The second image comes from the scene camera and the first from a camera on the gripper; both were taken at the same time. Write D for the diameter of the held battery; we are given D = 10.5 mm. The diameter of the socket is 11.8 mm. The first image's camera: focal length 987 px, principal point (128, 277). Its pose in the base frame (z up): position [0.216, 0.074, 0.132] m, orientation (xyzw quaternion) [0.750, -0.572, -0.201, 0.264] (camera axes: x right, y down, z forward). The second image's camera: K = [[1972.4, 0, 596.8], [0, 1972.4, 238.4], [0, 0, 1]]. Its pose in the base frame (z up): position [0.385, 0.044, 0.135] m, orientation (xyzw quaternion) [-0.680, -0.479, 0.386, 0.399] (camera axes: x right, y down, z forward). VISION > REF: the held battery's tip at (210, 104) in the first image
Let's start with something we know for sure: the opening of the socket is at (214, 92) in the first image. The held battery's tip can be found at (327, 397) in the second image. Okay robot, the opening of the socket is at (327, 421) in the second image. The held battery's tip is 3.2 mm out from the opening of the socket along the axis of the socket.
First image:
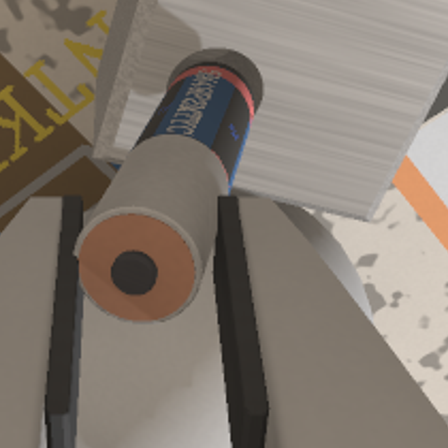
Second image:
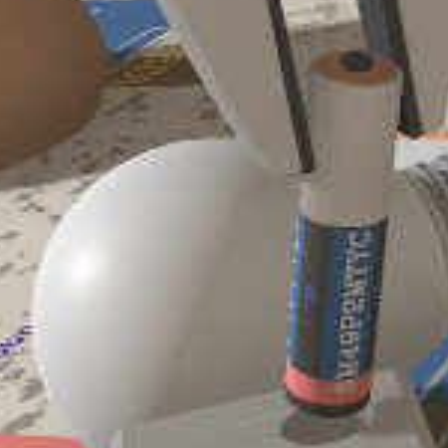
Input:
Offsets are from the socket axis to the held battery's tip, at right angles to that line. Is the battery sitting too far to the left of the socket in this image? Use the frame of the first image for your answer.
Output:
Yes
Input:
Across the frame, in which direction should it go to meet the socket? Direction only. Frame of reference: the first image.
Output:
right
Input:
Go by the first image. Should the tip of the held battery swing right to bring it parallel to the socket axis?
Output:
No
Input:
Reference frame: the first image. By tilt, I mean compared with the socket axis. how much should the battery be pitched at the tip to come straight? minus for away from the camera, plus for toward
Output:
+13°
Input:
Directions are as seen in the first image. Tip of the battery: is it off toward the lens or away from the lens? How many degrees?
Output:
Away from the lens, 13°
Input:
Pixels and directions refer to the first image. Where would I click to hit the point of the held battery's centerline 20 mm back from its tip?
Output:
(183, 163)
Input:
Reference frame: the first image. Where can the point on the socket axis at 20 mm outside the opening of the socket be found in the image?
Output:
(227, 184)
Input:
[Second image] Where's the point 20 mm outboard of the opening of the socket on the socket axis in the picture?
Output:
(294, 275)
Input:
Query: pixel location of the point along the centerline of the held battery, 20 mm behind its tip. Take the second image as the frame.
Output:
(340, 254)
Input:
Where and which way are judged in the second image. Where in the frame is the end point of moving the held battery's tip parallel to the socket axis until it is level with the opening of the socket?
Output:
(332, 419)
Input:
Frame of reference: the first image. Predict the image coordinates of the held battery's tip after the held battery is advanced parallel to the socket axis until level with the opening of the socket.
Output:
(209, 91)
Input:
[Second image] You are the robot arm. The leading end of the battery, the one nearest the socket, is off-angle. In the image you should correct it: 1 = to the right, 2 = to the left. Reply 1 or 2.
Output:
1
